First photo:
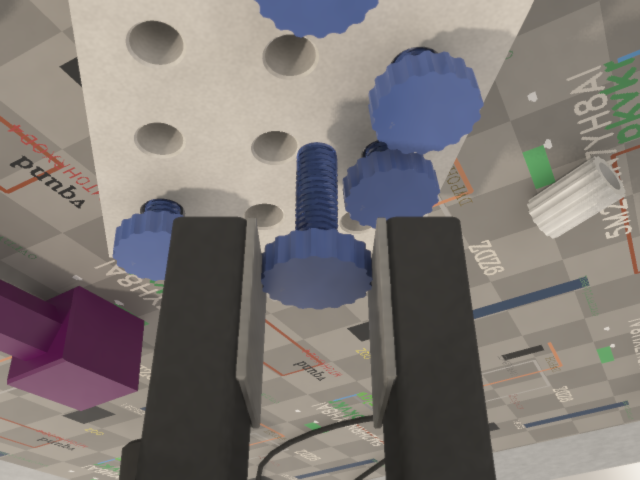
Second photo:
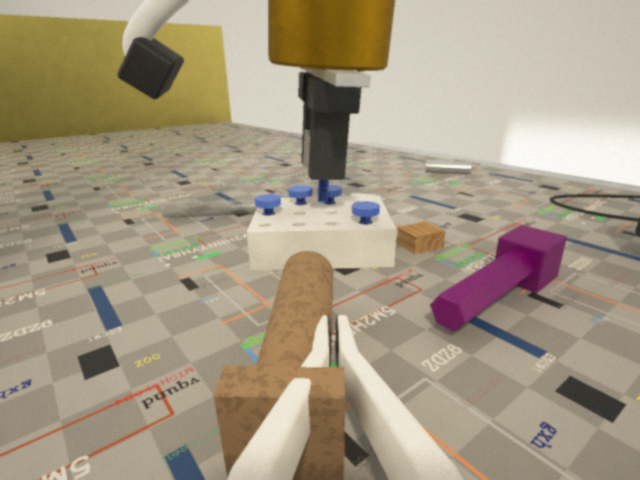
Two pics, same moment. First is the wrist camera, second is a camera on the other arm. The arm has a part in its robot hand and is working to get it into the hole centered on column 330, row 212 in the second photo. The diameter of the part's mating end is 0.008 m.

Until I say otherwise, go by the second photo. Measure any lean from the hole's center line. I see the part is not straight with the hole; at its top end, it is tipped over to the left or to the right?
It is tipped to the right.
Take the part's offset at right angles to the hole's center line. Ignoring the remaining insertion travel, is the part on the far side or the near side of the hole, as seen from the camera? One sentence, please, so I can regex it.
It is on the far side.
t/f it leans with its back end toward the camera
true
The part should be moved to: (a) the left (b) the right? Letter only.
b
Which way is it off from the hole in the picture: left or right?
Left
